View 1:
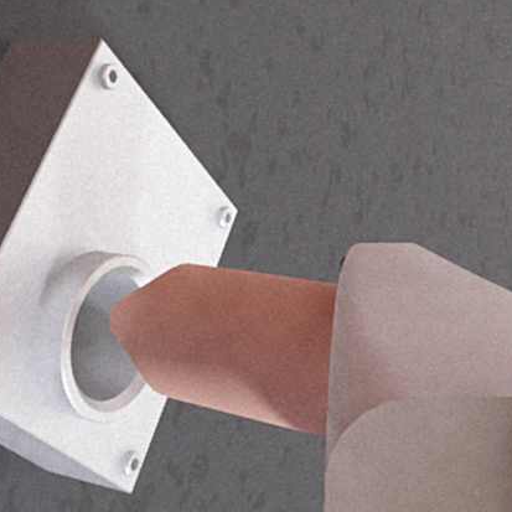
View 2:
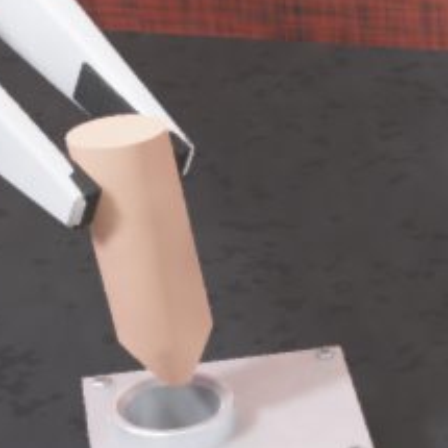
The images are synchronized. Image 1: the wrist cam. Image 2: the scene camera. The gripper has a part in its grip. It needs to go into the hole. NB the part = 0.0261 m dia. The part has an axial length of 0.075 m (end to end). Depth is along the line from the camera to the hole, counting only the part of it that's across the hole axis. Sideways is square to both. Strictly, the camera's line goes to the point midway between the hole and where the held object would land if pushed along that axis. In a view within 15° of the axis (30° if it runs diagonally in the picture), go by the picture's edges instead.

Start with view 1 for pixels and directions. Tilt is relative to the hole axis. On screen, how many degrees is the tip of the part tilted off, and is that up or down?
2°, up
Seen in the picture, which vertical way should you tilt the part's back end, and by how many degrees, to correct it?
Up, 2°
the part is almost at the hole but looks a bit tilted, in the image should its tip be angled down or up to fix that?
its tip should be angled down.
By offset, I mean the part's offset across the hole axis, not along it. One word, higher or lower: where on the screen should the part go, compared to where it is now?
lower
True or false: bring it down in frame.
True
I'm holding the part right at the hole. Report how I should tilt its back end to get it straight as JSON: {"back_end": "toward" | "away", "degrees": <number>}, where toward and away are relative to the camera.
{"back_end": "away", "degrees": 6}
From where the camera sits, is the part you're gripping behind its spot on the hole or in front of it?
In front
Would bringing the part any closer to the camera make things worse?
Yes
